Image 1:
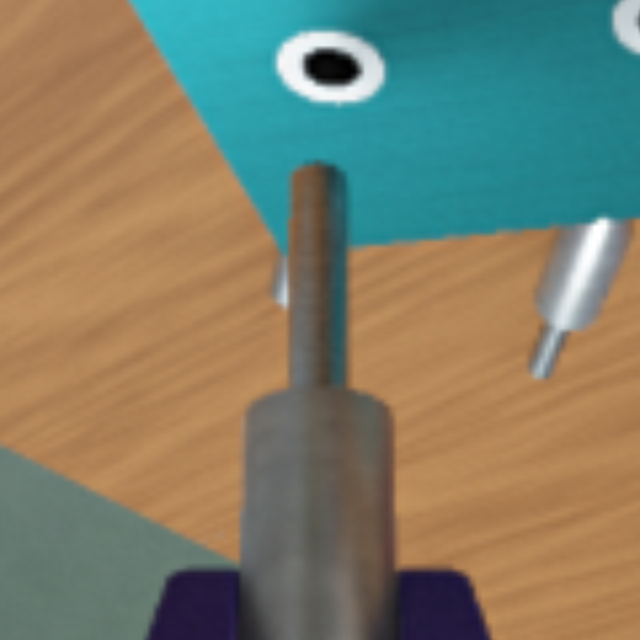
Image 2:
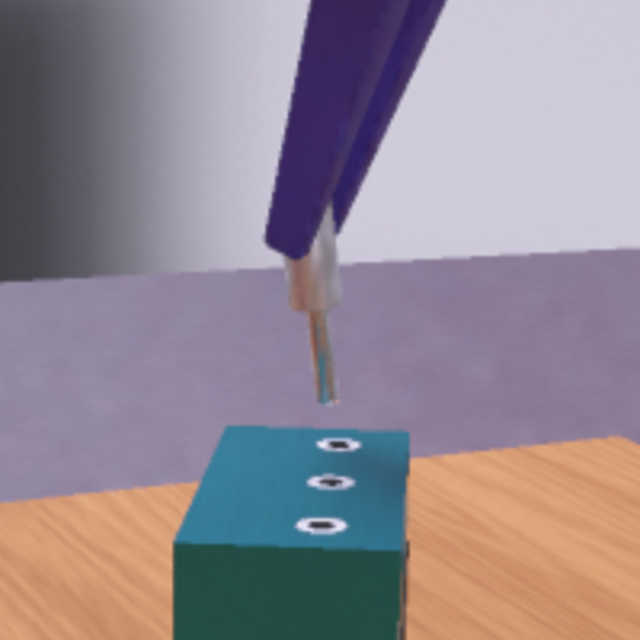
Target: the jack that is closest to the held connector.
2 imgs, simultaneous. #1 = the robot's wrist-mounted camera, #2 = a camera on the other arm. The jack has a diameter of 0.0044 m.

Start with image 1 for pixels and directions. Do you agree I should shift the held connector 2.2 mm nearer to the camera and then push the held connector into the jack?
Not yet. Swing the held connector's tail end 7° to the left and 5° nearer to the camera, pivoting on its leading end. Then make that move, and guide it straight in.
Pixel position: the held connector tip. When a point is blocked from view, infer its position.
(318, 171)
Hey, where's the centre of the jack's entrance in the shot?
(330, 67)
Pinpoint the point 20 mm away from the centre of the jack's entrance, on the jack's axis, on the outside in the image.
(293, 306)
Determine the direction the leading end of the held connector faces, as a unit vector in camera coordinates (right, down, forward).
[0.00, -0.80, 0.61]
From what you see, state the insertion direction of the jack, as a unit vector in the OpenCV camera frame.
[0.12, -0.73, 0.67]
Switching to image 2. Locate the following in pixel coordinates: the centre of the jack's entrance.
(338, 445)
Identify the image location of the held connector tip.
(328, 402)
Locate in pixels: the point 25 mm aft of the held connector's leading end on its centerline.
(311, 265)
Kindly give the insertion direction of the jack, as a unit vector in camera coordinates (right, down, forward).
[-0.03, 0.96, 0.28]
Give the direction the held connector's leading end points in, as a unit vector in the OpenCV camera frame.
[0.10, 0.93, 0.35]
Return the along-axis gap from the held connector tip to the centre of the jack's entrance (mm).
7.6 mm
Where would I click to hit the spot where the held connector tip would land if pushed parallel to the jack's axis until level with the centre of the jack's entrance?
(327, 443)
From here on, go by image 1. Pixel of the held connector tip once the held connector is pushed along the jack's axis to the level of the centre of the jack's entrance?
(331, 87)
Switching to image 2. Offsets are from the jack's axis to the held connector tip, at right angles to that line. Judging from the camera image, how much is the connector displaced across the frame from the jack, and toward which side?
2.1 mm toward the left
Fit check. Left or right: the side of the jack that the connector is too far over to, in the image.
Left
